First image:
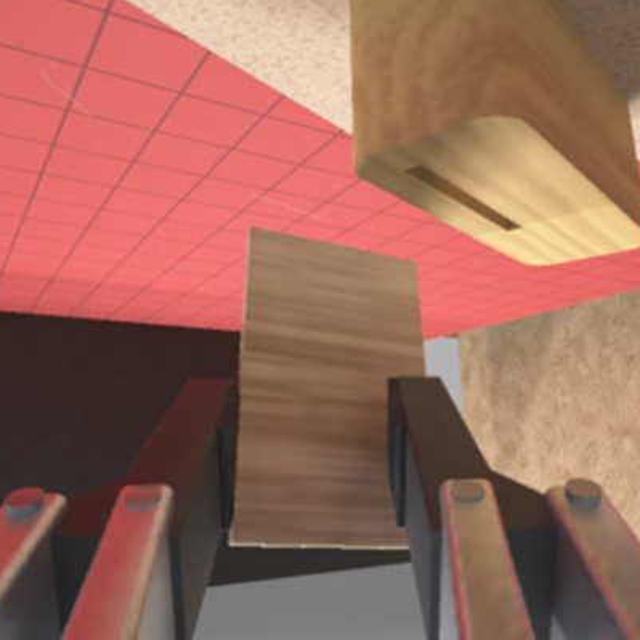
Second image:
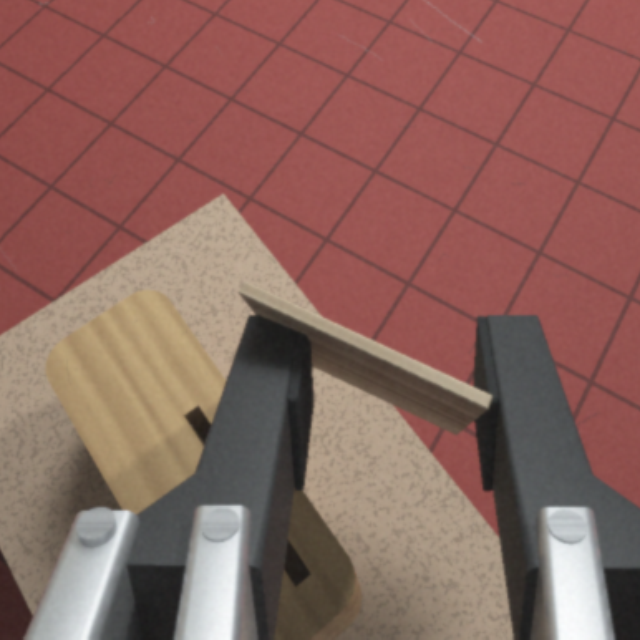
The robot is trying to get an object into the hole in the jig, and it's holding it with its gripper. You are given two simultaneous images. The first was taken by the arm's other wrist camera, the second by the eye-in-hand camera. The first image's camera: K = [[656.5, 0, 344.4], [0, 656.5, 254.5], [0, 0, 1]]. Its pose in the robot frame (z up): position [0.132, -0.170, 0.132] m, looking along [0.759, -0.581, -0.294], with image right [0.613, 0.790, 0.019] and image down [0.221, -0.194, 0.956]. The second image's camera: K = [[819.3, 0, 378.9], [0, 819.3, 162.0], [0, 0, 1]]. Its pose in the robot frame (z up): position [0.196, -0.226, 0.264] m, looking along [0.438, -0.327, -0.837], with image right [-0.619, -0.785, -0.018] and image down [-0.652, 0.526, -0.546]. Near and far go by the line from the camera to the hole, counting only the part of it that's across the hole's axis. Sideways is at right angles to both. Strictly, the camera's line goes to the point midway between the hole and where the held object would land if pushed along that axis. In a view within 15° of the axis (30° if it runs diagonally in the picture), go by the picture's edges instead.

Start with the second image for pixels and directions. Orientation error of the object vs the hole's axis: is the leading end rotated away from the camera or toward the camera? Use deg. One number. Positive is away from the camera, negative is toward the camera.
10.7
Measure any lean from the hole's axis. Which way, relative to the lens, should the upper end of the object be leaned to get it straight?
Away from the lens
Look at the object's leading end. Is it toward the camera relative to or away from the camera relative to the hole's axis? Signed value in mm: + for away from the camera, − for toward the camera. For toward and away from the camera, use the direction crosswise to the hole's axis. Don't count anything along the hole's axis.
9
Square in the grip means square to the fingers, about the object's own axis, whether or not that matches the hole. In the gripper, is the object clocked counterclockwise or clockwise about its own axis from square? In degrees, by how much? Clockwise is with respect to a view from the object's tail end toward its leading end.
clockwise, 24.5°
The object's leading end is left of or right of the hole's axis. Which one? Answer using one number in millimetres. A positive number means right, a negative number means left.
32
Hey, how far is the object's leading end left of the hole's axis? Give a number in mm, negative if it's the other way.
-32
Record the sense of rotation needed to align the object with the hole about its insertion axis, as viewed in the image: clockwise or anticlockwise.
clockwise
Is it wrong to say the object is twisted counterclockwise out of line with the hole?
No
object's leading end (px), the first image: [336, 246]
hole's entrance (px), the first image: [470, 202]
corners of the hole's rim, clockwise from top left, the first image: [403, 170], [422, 164], [523, 227], [507, 231]
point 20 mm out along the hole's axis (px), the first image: [478, 301]
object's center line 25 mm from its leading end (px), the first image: [337, 350]
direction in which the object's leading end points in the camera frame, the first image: [-0.02, -0.88, 0.48]
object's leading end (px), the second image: [372, 390]
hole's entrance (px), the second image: [244, 490]
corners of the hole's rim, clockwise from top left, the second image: [183, 415], [198, 404], [311, 574], [295, 587]
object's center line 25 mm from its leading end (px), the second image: [369, 375]
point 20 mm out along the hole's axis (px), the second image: [227, 468]
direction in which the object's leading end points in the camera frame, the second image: [0.02, 0.37, 0.93]
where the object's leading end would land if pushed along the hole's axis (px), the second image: [372, 392]
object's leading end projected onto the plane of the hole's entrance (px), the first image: [336, 237]
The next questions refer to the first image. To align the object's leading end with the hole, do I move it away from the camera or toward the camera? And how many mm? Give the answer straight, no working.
toward, 18 mm
